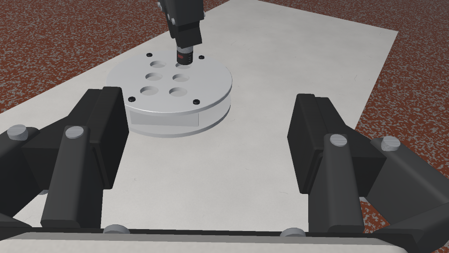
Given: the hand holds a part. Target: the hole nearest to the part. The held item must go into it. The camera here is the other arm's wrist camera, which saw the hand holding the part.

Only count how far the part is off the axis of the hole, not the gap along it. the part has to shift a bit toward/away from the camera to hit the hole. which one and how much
away, 6 mm
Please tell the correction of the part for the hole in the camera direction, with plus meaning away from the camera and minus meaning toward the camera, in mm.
+6 mm
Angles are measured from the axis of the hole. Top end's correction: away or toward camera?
away
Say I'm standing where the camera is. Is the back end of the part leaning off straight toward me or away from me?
Toward
